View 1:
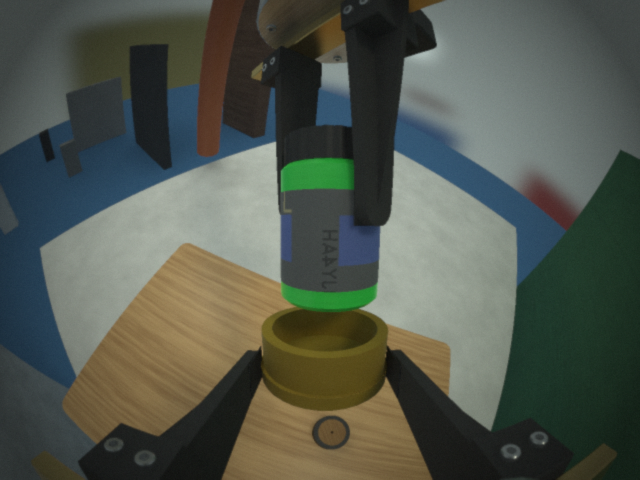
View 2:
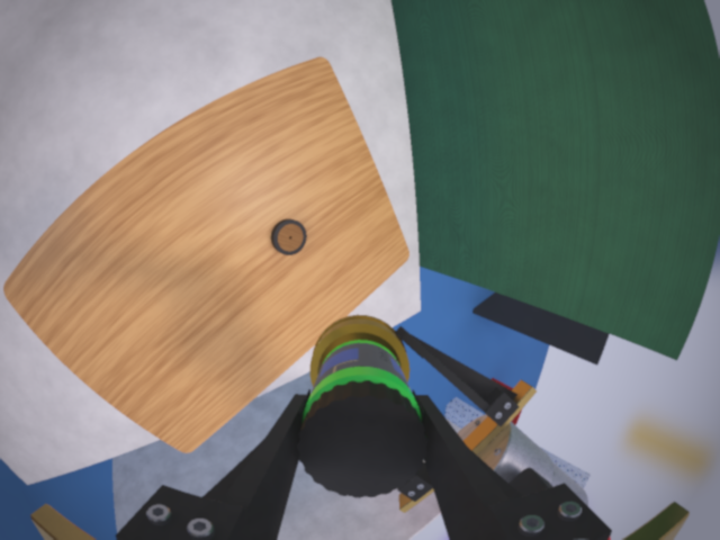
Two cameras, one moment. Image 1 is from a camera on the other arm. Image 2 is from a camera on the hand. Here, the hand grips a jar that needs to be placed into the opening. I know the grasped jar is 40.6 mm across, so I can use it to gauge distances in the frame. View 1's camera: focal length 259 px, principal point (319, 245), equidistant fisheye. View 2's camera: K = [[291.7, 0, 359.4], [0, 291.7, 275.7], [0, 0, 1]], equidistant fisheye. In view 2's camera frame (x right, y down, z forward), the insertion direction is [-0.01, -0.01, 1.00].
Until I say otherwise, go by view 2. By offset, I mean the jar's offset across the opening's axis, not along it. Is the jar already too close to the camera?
Yes
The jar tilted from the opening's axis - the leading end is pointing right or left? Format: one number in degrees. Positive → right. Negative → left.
0
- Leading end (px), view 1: (329, 296)
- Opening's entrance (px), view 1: (324, 325)
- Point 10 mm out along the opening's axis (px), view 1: (325, 304)
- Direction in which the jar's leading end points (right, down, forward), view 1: [-0.01, 0.99, 0.12]
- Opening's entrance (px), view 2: (359, 372)
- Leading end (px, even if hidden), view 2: (360, 377)
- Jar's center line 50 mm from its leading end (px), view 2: (361, 427)
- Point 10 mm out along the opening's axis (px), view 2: (359, 379)
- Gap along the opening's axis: 13.1 mm
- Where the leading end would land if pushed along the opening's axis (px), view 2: (360, 369)
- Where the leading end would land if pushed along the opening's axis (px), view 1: (328, 324)
